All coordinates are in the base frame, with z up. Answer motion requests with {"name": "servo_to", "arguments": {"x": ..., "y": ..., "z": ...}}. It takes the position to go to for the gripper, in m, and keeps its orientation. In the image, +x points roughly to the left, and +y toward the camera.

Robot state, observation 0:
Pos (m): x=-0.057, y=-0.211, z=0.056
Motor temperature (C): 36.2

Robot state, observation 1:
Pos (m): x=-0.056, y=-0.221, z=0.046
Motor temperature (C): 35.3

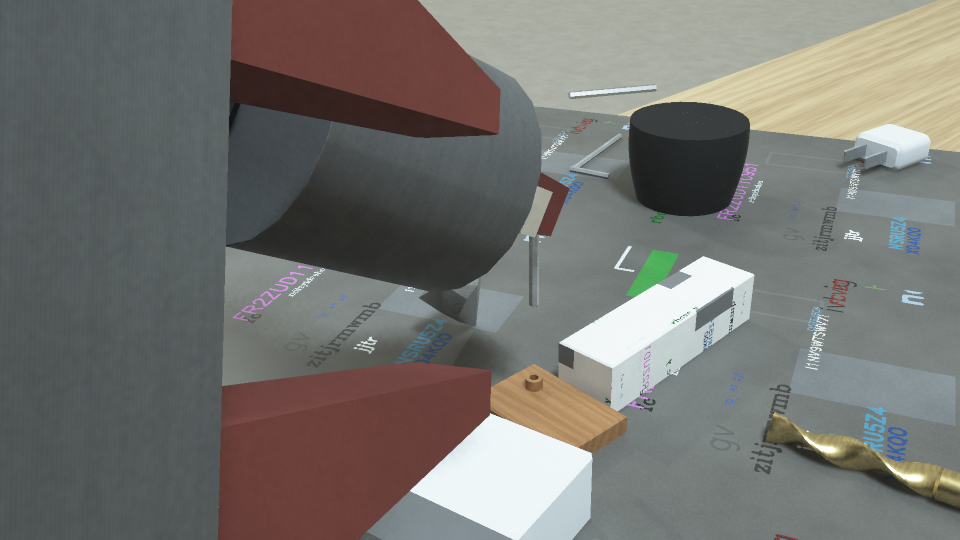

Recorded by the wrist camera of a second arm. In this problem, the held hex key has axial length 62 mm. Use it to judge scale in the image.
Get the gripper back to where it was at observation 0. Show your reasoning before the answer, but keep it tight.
Now at x=-0.056, y=-0.221, z=0.046
Move by x=-0.001, y=0.010, z=0.010
x: -0.056 - 0.001 = -0.057
y: -0.221 + 0.010 = -0.211
z: 0.046 + 0.010 = 0.056
So: {"name": "servo_to", "arguments": {"x": -0.057, "y": -0.211, "z": 0.056}}
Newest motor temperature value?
35.3 C
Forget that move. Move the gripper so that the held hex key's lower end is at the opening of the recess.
{"name": "servo_to", "arguments": {"x": -0.056, "y": -0.221, "z": 0.017}}
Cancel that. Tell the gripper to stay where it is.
{"name": "servo_to", "arguments": {"x": -0.056, "y": -0.221, "z": 0.046}}
